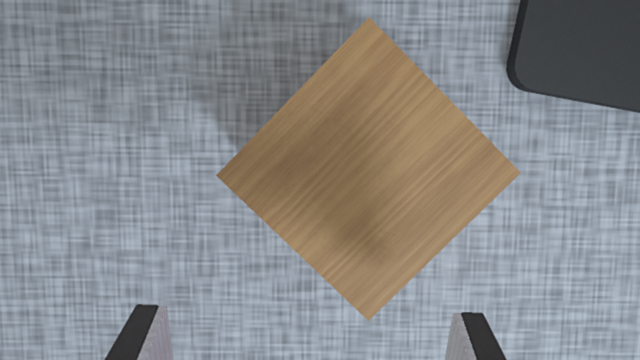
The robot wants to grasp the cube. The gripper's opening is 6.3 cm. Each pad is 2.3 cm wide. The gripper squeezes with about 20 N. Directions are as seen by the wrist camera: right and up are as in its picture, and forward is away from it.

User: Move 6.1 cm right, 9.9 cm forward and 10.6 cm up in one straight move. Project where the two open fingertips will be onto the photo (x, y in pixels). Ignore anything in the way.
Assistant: (386, 15) and (537, 20)

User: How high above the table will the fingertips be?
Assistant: -0.5 cm

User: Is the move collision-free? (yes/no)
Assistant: no

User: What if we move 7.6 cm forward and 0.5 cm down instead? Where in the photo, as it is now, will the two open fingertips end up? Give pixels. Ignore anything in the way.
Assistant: (228, 295) and (397, 299)

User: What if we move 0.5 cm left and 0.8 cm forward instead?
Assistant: (161, 334) and (419, 341)
